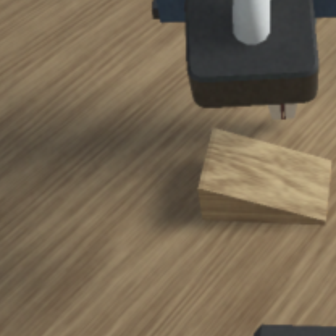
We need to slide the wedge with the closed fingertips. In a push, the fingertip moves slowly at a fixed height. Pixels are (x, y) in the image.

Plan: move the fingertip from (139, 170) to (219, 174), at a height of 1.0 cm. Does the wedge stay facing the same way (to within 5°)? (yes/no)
yes
